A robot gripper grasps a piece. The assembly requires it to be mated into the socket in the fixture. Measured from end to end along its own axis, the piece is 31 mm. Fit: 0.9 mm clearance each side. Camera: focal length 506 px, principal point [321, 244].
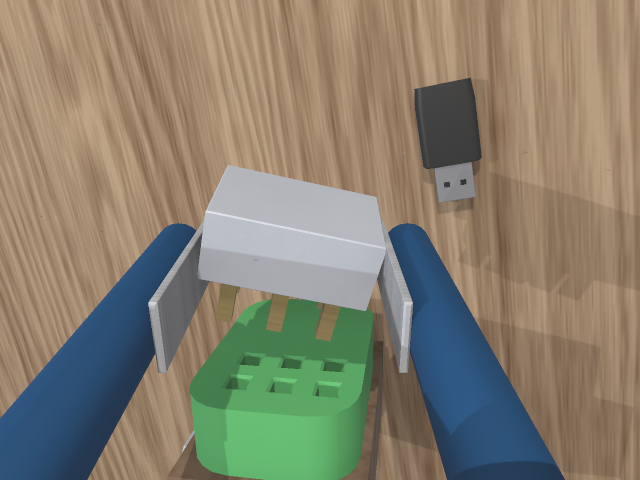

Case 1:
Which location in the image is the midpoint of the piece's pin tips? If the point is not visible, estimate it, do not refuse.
[276, 310]
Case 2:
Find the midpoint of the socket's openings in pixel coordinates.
[287, 373]
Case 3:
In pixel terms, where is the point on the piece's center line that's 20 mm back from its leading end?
[291, 243]
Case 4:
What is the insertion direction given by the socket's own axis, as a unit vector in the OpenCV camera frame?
[0.02, 0.96, 0.29]
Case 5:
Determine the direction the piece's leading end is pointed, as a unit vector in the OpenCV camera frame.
[-0.22, 0.84, 0.49]
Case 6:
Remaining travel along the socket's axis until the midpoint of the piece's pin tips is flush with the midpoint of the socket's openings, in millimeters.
20.6 mm
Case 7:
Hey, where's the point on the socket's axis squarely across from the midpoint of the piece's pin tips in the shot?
[283, 302]
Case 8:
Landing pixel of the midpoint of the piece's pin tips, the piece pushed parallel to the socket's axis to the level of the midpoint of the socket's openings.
[279, 382]
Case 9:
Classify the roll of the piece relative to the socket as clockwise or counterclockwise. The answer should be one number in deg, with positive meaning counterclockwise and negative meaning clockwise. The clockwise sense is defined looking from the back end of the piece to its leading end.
10
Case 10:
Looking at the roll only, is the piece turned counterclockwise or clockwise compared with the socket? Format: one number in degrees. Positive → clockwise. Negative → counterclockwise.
-10
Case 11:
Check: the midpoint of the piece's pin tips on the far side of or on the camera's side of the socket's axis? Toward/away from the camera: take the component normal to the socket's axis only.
Camera's side
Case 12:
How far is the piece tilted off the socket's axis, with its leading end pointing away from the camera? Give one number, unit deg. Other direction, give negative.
15
